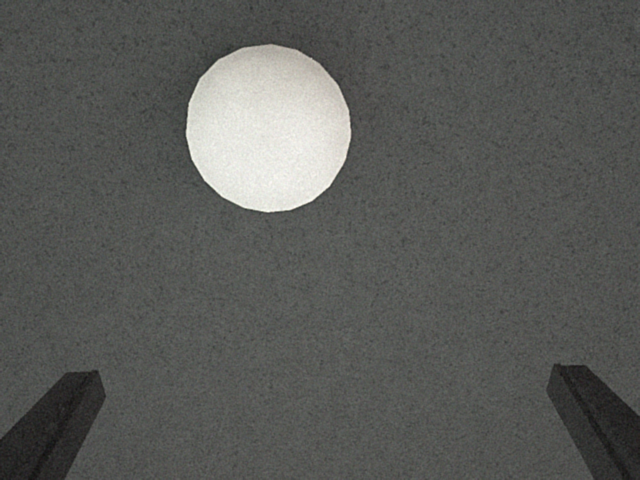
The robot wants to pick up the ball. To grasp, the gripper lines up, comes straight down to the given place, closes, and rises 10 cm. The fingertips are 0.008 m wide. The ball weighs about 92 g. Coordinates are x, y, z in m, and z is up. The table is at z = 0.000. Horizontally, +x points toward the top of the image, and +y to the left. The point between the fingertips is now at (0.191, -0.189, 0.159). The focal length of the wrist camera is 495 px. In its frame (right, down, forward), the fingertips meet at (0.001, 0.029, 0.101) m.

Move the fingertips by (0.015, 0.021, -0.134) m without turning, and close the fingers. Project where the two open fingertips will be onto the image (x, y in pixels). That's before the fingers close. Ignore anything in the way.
(167, 132) and (379, 128)

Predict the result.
It's held firmly, and lifts cleanly.

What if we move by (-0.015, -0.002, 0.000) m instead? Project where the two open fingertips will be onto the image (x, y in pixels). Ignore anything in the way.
(125, 435) and (541, 430)

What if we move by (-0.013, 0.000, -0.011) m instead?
(132, 388) and (517, 383)

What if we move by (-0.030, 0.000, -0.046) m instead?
(179, 349) and (468, 345)

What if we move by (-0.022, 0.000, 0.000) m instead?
(123, 456) and (527, 451)

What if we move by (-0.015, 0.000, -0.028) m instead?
(154, 348) and (493, 343)
